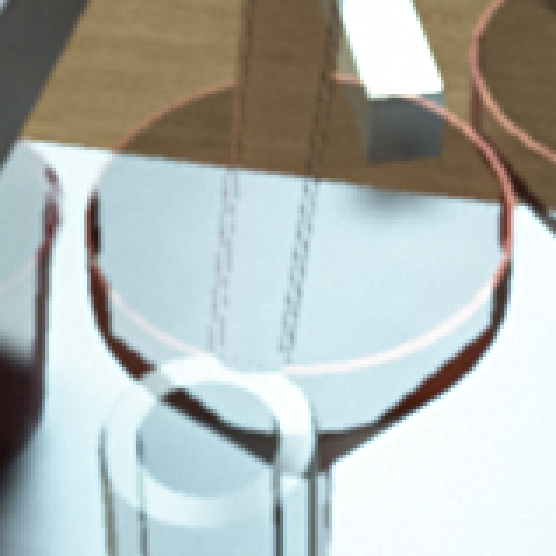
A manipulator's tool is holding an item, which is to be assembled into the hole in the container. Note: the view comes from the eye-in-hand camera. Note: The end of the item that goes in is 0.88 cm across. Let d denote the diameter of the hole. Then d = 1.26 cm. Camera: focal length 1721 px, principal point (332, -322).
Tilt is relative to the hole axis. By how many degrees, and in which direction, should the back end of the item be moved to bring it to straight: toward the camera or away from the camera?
14°, toward the camera

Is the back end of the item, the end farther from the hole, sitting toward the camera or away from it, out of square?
Away from it

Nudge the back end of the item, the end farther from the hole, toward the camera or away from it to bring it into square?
Toward the camera

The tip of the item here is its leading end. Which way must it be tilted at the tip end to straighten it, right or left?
right

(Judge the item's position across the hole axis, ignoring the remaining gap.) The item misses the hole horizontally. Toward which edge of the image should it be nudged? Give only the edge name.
left

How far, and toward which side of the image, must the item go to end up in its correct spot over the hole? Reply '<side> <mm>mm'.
left 3.8mm

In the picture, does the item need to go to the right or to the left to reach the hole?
It needs to go to the left.

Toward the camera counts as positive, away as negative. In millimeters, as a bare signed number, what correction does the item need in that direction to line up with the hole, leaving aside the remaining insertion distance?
3.9

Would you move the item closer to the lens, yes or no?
Yes
